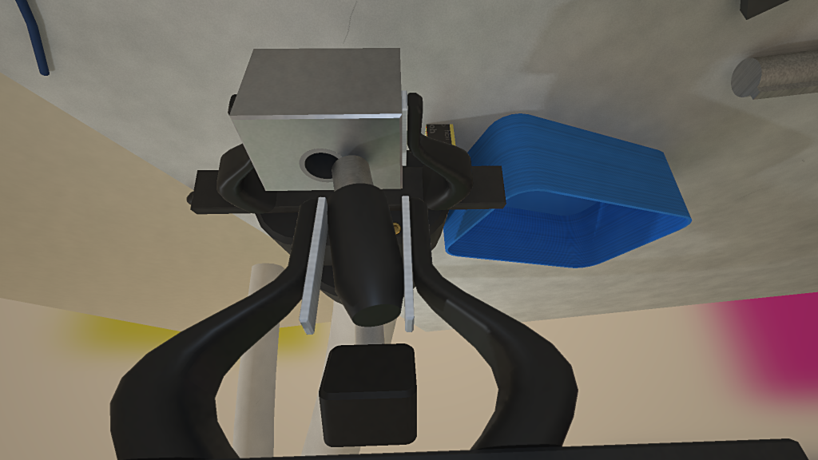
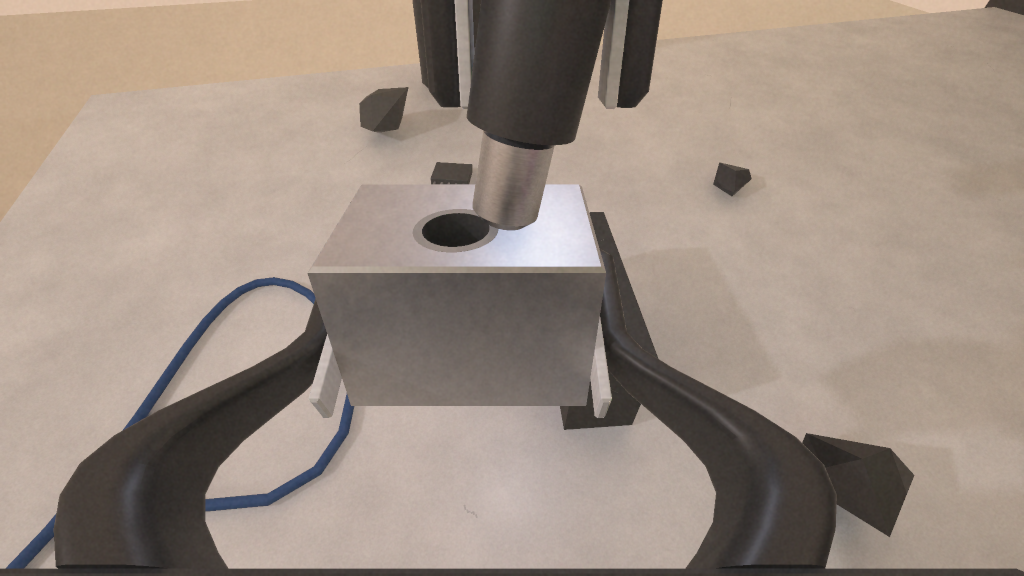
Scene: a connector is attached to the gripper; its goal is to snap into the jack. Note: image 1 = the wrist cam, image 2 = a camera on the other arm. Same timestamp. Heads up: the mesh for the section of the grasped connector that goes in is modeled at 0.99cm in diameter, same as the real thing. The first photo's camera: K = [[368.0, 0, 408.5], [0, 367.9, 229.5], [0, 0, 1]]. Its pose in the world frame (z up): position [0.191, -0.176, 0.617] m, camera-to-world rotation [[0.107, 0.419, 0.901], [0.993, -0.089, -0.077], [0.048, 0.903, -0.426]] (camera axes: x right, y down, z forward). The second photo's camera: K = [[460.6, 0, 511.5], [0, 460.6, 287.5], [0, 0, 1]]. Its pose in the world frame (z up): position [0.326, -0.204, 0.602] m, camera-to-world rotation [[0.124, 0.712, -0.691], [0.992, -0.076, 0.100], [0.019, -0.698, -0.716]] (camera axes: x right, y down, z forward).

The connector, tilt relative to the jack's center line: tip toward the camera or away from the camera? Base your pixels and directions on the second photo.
Toward
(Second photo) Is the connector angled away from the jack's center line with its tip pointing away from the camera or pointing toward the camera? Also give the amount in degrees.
2° toward
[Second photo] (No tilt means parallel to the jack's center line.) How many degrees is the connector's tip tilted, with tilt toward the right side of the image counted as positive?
-11°
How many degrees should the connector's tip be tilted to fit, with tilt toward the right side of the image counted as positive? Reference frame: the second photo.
11°
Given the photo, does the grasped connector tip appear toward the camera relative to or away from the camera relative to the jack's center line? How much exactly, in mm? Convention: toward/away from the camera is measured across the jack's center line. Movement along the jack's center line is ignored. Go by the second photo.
0.5 mm away
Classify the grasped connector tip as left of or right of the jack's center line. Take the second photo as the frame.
Right
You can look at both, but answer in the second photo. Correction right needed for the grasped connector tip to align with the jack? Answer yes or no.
No
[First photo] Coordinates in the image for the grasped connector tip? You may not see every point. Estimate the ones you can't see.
(350,166)
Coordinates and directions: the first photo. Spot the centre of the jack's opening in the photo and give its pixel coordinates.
(324,166)
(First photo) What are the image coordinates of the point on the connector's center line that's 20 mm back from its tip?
(360,224)
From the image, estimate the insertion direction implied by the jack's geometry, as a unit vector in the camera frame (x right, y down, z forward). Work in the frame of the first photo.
[-0.03, -0.83, 0.56]
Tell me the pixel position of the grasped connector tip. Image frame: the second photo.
(503,219)
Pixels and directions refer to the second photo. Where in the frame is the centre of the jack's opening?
(455,229)
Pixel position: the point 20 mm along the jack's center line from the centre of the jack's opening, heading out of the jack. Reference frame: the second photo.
(444,88)
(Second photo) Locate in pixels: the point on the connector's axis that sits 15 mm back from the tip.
(523,118)
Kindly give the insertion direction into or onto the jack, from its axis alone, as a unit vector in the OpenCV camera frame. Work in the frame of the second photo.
[0.00, 0.80, 0.61]
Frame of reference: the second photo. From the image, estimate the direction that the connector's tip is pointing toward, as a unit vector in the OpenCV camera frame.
[-0.18, 0.82, 0.55]
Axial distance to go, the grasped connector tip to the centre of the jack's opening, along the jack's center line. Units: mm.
1.1 mm
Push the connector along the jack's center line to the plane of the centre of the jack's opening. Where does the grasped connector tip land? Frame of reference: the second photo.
(503,225)
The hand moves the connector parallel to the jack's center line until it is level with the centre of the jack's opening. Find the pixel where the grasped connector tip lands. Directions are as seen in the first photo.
(350,163)
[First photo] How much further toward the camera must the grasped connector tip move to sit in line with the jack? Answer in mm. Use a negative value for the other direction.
-2.6
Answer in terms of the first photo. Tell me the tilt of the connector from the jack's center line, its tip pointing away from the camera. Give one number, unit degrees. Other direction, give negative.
6
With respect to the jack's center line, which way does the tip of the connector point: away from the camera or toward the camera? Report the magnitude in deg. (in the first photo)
6° away
